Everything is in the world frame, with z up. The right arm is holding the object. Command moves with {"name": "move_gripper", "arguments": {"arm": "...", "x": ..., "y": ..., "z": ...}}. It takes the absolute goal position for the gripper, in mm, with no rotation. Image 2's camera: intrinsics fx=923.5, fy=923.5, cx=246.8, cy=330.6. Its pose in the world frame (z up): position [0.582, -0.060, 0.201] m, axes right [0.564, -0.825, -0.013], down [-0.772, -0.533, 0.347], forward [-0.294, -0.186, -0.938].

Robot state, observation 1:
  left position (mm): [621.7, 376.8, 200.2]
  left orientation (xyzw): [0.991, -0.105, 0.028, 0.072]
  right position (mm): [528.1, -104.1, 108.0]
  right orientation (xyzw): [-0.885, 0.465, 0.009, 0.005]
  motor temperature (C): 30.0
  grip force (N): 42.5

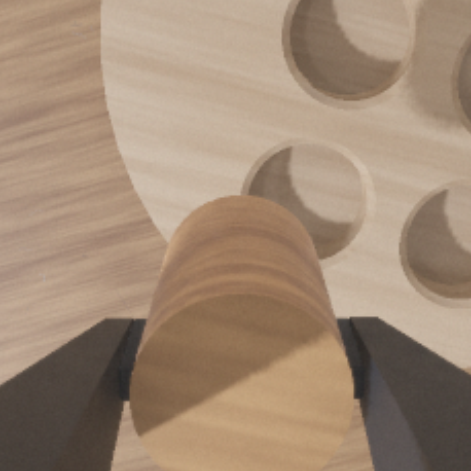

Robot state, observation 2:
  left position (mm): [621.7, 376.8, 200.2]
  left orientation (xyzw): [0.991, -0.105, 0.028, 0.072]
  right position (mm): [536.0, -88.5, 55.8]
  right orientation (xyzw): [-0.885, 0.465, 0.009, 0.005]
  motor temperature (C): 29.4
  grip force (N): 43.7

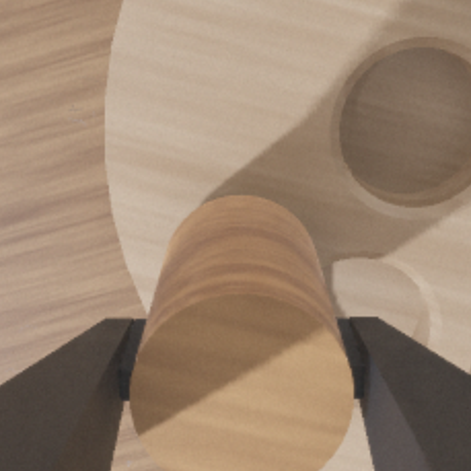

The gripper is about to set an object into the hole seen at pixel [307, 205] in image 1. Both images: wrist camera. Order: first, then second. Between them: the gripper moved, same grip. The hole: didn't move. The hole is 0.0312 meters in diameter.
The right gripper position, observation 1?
[528.1, -104.1, 108.0]
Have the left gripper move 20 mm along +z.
{"name": "move_gripper", "arguments": {"arm": "left", "x": 621.7, "y": 376.8, "z": 220.2}}
